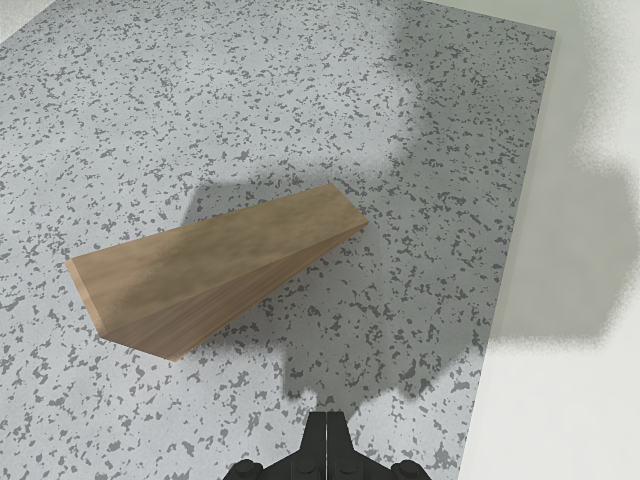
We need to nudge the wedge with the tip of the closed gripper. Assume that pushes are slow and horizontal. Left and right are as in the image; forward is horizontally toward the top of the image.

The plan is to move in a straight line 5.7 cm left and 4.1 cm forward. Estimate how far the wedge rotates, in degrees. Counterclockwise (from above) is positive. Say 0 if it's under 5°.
-25
